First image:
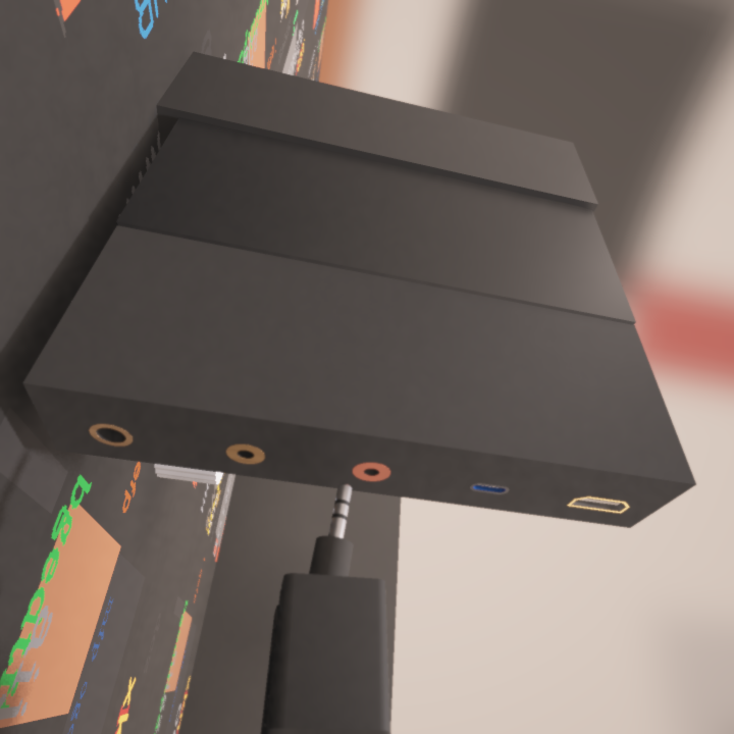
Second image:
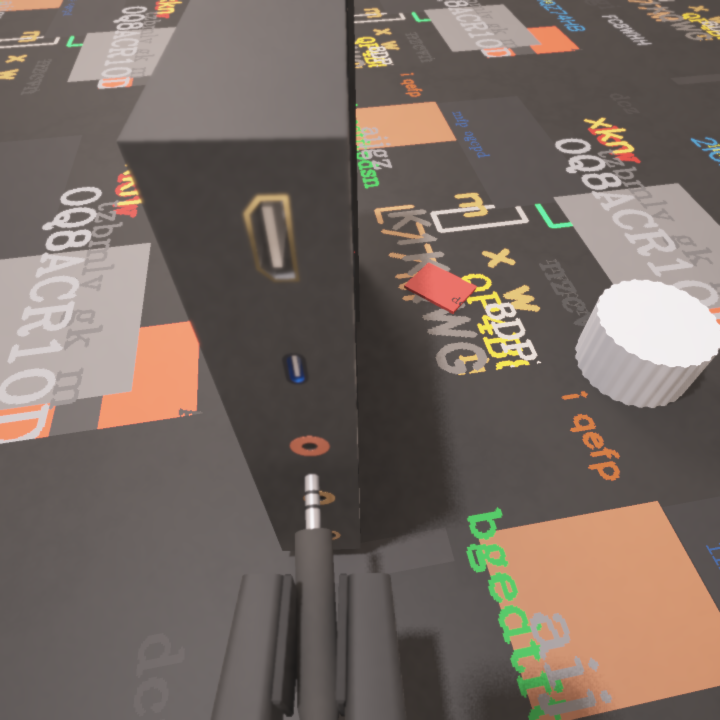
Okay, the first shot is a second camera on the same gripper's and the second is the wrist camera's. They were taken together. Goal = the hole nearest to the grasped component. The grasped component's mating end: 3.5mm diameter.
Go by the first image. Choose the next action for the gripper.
Tilt the grasped component's rear end 5.6 deg right and 2.4 deg toward the camera, pivoting on its tip. Move the grasped component 6.3 mm right and 0.9 mm away from the camera. Then guide it straight in.
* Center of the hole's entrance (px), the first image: (371, 472)
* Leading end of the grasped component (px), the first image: (345, 486)
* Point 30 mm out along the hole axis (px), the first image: (365, 597)
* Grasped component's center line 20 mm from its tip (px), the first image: (329, 569)
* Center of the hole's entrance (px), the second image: (309, 446)
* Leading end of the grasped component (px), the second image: (311, 475)
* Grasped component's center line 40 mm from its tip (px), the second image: (317, 662)
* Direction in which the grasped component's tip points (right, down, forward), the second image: [-0.09, -0.83, 0.55]
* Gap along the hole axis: 4.7 mm
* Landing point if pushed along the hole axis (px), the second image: (312, 458)
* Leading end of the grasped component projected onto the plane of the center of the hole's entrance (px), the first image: (346, 468)
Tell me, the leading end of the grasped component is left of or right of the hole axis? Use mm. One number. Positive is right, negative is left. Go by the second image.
0.7
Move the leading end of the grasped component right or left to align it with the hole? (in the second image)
Left
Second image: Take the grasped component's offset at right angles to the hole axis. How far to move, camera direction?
6.3 mm toward the camera.
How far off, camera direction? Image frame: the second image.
6.3 mm too far from the camera.
